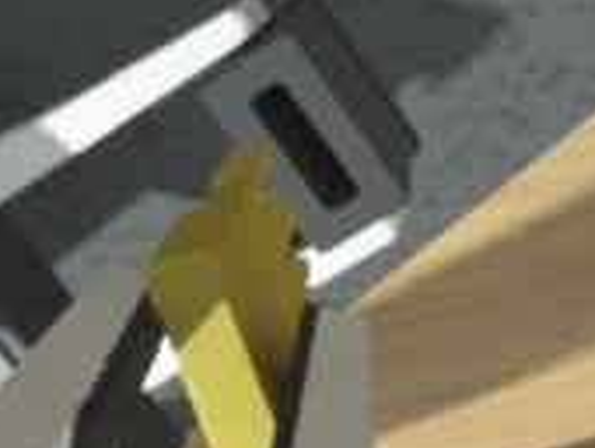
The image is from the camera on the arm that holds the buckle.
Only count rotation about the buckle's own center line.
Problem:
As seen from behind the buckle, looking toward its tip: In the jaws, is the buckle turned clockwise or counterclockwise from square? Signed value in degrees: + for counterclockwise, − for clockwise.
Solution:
+29
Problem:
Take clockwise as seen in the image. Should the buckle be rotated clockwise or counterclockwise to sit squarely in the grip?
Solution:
Clockwise
